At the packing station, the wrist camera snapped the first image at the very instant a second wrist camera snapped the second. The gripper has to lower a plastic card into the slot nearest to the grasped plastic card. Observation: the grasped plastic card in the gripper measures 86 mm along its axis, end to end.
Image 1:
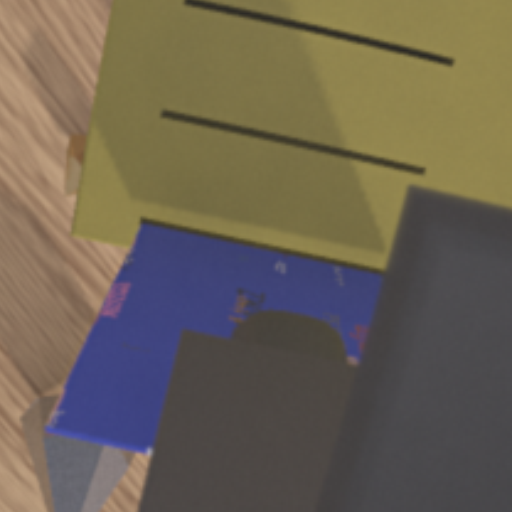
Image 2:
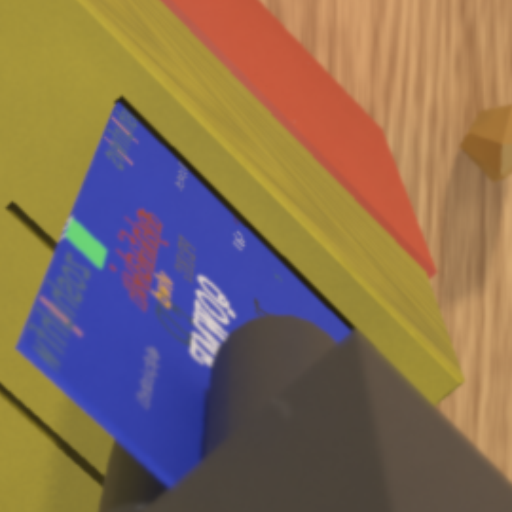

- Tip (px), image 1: (270, 253)
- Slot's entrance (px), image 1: (269, 248)
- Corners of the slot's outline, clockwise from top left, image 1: (143, 217), (394, 271), (392, 279), (142, 225)
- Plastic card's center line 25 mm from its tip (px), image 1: (268, 296)
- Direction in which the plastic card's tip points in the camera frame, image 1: [0.01, -0.32, 0.95]
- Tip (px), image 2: (247, 233)
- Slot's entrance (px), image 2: (248, 228)
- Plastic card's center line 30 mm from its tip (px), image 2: (247, 309)
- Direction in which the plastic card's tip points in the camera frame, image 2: [0.01, -0.32, 0.95]
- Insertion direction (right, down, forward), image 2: [0.01, -0.32, 0.95]
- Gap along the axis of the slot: 0.0027 m
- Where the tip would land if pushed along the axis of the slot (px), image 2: (247, 227)
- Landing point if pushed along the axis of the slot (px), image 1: (270, 248)

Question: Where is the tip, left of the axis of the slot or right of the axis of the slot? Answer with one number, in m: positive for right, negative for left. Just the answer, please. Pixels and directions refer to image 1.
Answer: 0.0003

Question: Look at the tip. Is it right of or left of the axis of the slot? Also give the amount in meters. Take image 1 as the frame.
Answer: Right, 0.0003 m

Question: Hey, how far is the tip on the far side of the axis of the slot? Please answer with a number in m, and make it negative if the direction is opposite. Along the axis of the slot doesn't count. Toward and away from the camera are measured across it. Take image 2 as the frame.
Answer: -0.0002
